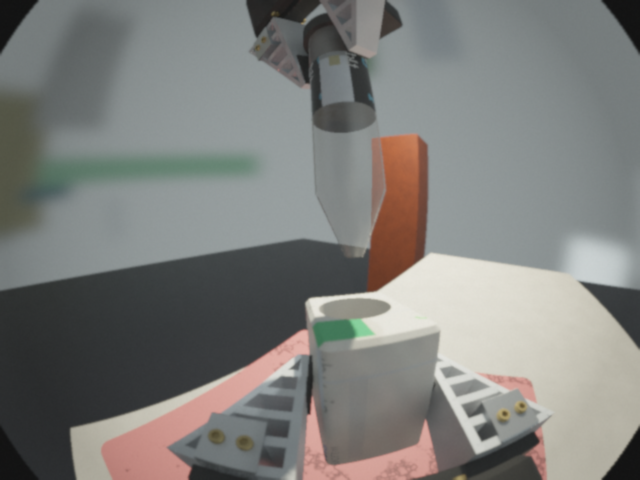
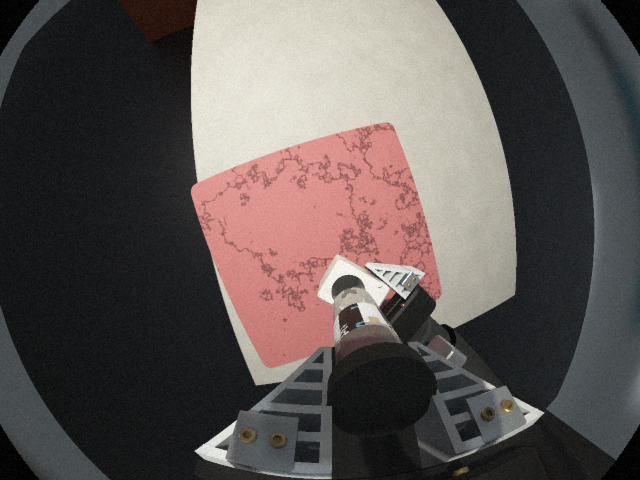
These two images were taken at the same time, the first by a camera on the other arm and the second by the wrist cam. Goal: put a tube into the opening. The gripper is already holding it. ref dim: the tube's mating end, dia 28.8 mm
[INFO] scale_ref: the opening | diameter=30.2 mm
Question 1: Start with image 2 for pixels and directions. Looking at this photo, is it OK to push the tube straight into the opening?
Yes. It's lined up and straight, so guide it straight in.
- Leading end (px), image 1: (354, 256)
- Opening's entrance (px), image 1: (354, 306)
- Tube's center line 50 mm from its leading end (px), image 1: (346, 138)
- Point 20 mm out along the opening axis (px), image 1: (353, 258)
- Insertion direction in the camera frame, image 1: [0.05, 1.00, 0.00]
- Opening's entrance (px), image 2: (348, 291)
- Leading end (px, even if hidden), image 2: (350, 297)
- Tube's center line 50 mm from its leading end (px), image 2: (358, 320)
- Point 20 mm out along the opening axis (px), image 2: (350, 297)
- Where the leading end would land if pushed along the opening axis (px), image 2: (348, 291)
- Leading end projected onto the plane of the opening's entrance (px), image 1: (355, 306)
